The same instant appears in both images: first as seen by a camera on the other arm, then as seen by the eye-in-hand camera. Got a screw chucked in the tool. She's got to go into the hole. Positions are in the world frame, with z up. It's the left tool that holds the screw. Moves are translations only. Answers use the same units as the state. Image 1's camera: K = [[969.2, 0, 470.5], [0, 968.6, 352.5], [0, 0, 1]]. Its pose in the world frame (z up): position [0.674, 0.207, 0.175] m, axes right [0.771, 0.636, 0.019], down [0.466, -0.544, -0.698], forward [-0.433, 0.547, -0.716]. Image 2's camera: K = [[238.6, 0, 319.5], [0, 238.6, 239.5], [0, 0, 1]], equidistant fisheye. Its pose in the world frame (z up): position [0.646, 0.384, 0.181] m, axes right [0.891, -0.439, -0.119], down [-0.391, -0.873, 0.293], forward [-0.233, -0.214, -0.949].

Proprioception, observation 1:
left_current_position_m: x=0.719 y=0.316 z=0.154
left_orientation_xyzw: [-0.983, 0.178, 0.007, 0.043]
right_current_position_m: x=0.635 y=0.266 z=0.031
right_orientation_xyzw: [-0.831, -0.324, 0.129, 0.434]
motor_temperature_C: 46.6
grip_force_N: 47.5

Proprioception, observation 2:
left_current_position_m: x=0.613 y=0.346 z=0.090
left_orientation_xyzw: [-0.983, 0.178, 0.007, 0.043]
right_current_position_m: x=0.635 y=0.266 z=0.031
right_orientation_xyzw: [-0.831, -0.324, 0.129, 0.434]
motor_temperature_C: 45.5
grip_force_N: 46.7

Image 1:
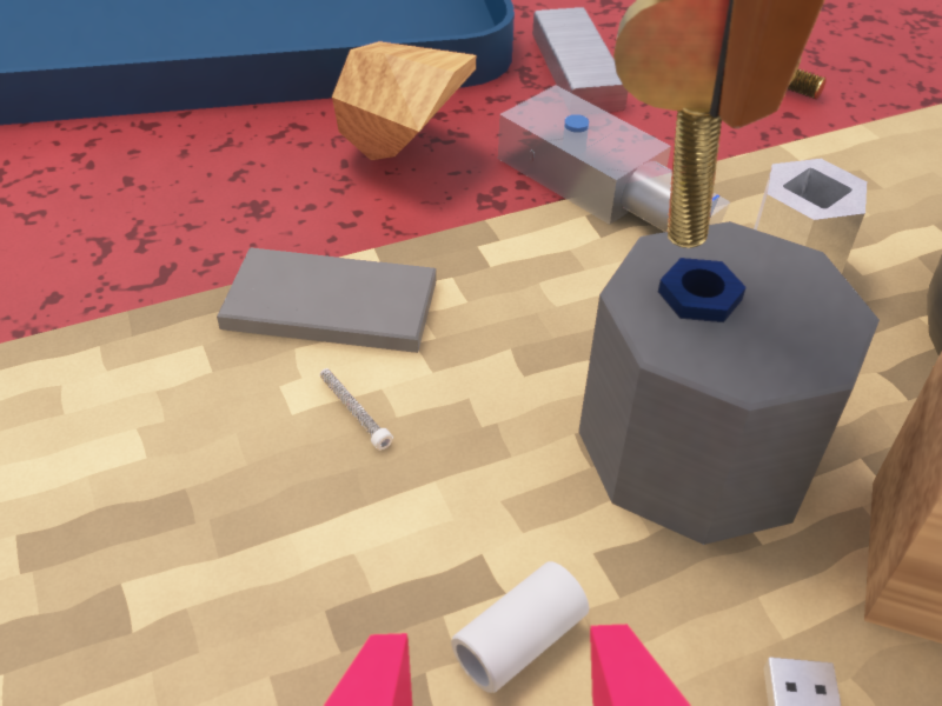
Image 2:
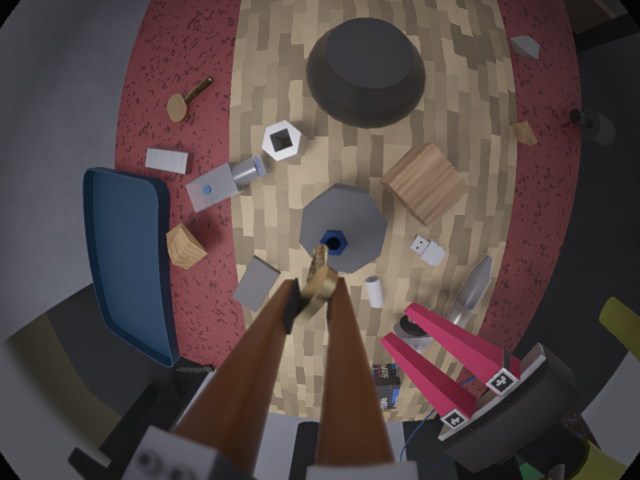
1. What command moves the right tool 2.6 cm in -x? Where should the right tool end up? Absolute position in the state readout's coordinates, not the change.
x=0.609 y=0.266 z=0.031

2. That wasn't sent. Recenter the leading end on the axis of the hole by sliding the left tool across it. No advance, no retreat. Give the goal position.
x=0.619 y=0.344 z=0.090
